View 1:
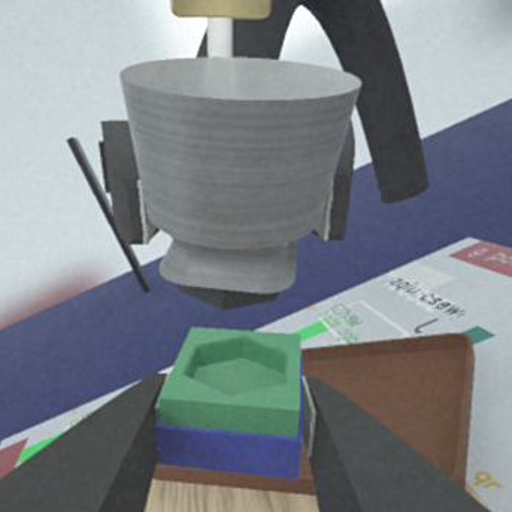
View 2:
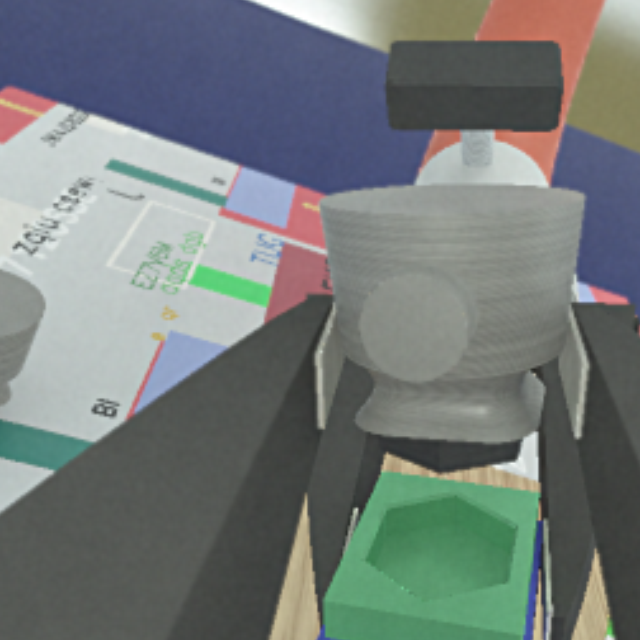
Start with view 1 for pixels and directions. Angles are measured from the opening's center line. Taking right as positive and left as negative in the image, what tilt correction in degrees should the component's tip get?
2°
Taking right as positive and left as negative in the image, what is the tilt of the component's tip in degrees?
-2°
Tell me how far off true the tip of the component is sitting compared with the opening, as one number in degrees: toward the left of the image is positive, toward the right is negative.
2°
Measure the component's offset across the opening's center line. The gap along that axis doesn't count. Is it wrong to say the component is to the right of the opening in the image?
Yes
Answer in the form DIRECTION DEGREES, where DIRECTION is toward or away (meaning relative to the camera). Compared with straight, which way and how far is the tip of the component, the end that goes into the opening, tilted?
away 9
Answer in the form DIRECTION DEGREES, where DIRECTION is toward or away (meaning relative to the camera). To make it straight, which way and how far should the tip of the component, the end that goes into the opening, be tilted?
toward 9
